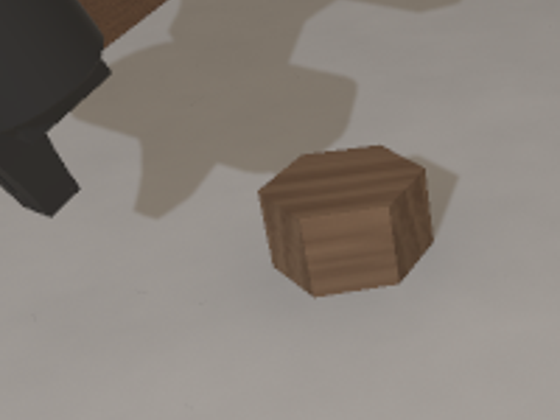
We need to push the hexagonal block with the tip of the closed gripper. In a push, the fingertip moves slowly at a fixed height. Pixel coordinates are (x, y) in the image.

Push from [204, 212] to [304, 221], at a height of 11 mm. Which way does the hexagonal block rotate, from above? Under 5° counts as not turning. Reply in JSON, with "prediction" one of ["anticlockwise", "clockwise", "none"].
{"prediction": "none"}
